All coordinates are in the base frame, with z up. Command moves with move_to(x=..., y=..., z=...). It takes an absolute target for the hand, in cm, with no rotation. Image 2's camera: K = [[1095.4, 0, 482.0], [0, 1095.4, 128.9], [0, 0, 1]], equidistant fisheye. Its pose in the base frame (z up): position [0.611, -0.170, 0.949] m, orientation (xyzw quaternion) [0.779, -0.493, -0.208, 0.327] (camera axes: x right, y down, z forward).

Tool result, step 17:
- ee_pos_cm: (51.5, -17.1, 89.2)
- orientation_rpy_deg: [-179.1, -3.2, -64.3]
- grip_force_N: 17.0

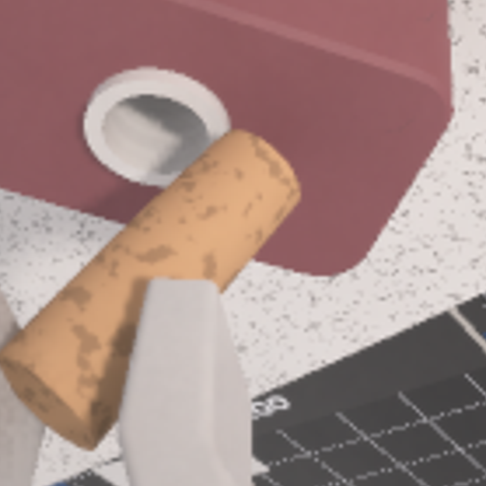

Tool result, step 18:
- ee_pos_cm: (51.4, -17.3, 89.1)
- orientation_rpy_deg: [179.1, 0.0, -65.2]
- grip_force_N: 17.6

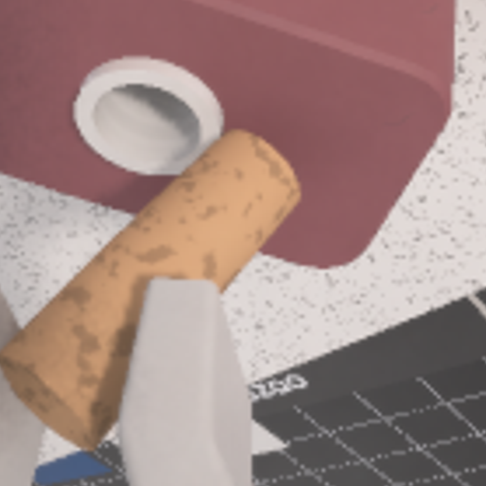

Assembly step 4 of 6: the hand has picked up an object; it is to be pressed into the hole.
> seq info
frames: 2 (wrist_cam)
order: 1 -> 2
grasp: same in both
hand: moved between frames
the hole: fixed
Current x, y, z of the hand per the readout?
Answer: (51.4, -17.3, 89.1)
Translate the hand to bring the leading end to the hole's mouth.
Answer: move_to(x=51.2, y=-16.0, z=88.8)
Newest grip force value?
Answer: 17.6 N
